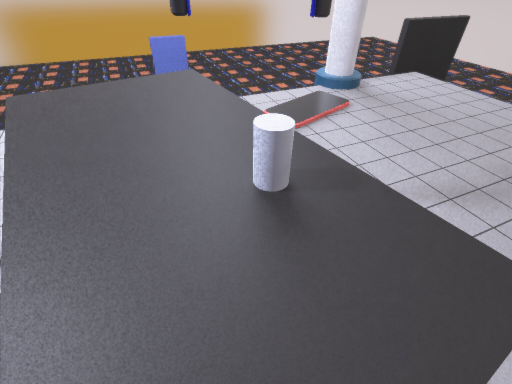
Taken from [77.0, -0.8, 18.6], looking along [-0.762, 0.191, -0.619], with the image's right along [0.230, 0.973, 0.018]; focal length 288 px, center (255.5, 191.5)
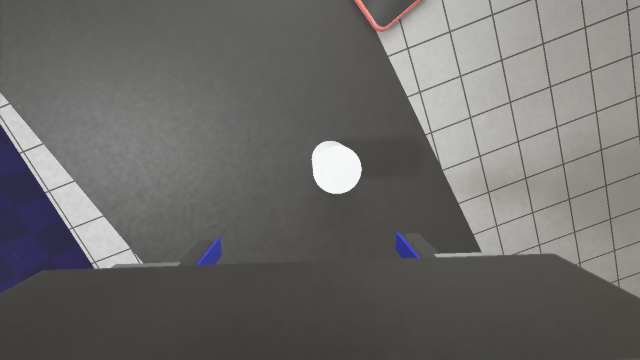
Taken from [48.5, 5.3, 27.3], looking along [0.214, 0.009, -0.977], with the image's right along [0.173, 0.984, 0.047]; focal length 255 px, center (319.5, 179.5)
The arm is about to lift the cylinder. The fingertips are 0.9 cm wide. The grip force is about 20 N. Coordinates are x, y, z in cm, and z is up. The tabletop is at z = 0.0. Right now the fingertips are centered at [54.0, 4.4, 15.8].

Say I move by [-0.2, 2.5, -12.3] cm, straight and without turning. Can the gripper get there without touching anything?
Yes

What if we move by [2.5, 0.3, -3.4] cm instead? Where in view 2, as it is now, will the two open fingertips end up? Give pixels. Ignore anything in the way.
[254, 255] and [387, 251]

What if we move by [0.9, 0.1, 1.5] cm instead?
[218, 280] and [412, 273]

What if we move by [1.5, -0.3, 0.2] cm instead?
[221, 277] and [394, 271]
